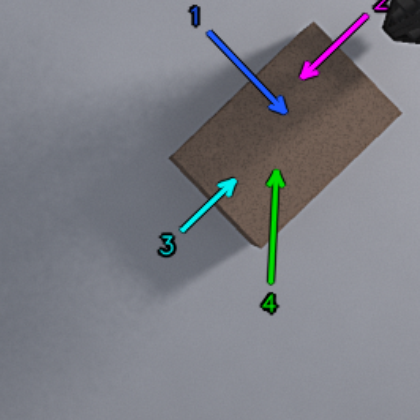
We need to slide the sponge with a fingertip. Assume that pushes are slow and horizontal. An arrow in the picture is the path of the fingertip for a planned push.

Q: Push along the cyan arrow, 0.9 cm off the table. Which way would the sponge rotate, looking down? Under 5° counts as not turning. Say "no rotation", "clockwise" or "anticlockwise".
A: no rotation
